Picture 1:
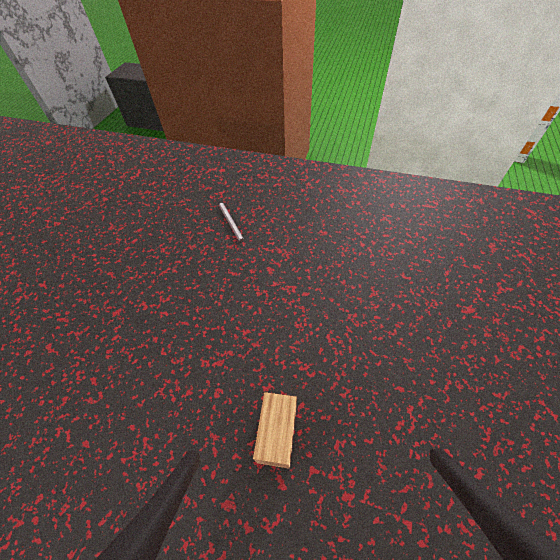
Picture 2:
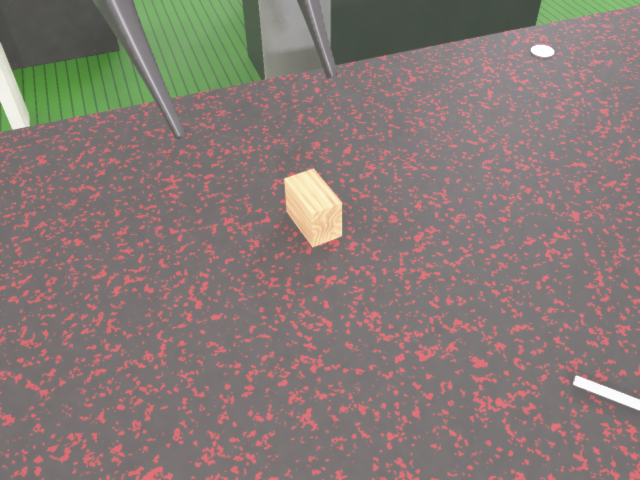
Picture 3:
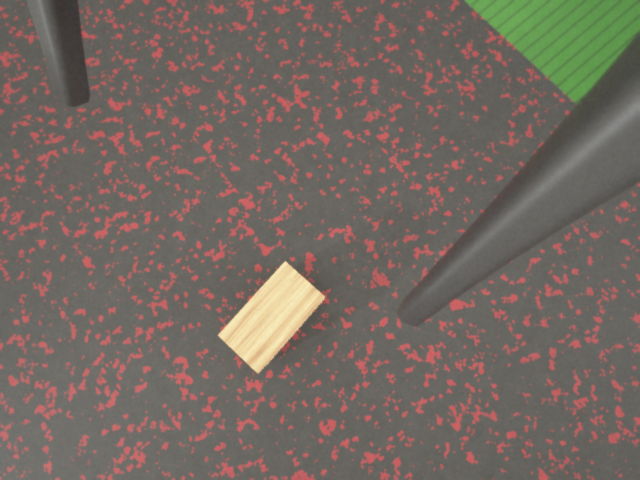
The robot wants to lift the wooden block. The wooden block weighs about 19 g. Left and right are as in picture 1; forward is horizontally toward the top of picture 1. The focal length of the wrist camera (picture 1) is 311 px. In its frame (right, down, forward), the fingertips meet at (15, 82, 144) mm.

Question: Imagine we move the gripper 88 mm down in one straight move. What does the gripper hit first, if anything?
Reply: Nothing
